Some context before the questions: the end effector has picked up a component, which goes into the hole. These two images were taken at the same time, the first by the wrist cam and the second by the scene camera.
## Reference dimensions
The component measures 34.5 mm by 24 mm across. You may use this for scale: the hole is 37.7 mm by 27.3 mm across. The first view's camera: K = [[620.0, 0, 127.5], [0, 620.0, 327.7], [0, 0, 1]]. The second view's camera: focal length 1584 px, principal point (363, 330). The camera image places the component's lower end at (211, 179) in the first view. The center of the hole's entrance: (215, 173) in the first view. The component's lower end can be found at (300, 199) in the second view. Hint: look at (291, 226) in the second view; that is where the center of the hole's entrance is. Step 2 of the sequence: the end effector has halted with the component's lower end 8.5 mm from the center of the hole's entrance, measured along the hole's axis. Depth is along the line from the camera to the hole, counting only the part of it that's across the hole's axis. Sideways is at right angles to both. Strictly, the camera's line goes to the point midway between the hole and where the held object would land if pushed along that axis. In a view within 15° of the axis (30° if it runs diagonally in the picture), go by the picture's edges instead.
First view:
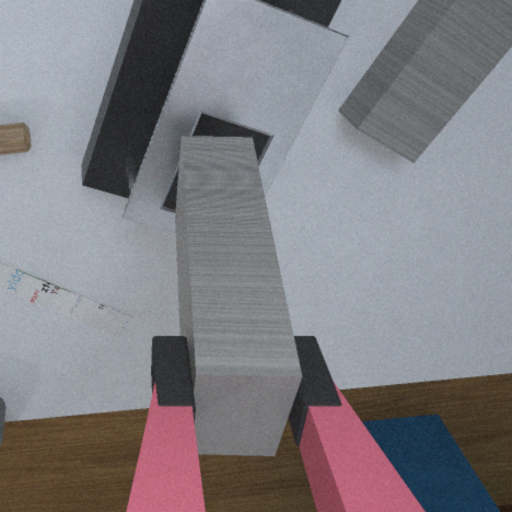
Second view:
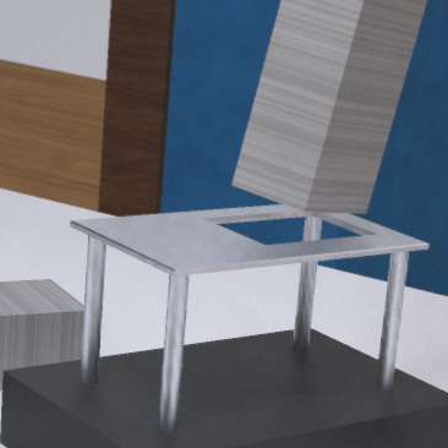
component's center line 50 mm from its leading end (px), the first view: (222, 274)
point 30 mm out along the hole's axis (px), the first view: (232, 211)
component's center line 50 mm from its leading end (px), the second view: (349, 22)
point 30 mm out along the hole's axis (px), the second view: (301, 120)
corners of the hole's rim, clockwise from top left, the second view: (207, 219), (313, 210), (373, 233), (266, 243)
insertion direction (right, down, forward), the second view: [-0.11, 0.95, 0.29]
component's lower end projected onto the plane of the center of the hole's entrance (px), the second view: (297, 229)
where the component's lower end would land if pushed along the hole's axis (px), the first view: (207, 169)
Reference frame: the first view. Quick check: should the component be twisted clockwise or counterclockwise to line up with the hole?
clockwise
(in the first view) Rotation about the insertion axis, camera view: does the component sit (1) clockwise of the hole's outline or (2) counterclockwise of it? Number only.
2
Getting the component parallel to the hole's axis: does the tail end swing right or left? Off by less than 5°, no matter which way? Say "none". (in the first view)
right
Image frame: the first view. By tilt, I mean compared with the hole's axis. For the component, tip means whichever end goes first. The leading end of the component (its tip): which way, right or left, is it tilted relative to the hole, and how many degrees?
Right, 9°
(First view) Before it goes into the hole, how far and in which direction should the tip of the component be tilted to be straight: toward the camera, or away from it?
5° away from the camera
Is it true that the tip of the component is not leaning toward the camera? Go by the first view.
No
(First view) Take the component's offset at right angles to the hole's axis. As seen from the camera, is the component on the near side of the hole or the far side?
near
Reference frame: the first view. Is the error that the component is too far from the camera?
No
